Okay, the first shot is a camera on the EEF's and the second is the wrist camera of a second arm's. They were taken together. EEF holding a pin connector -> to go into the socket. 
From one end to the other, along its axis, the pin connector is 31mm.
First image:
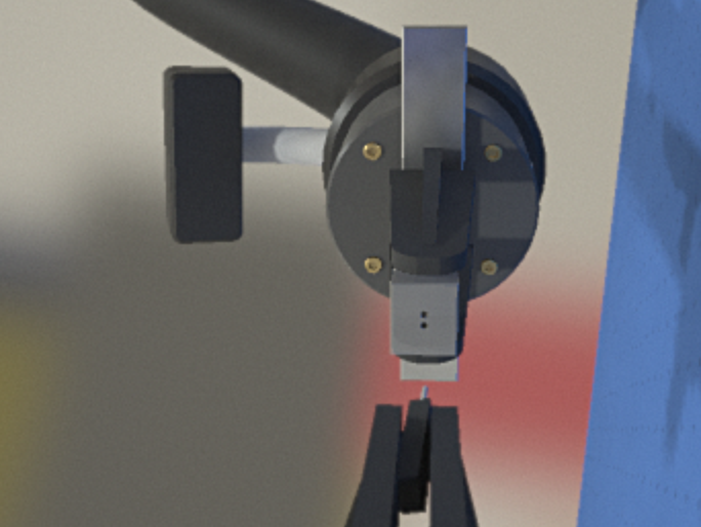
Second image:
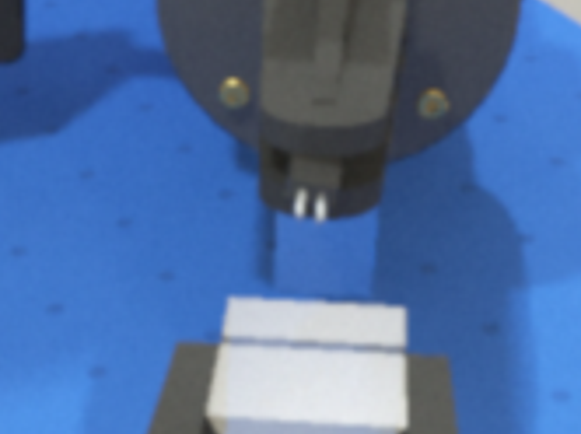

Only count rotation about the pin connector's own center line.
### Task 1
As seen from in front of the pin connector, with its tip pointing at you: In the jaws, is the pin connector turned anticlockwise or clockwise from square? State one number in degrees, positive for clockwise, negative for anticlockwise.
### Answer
12
